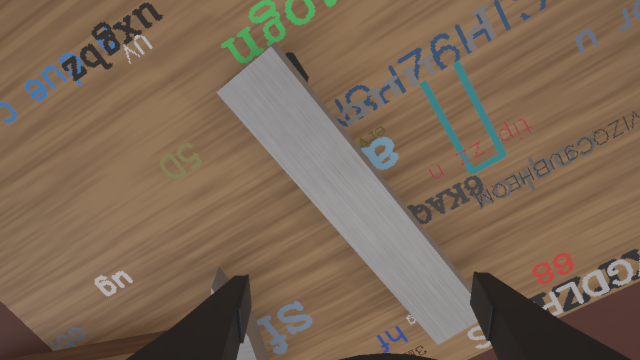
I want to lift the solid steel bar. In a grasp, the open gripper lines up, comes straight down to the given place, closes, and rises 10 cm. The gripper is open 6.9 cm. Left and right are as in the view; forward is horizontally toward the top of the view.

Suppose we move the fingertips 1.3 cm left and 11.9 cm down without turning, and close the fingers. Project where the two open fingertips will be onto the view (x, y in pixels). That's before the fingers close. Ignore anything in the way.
(257, 160) and (384, 158)

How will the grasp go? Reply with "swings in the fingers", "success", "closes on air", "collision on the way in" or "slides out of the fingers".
swings in the fingers
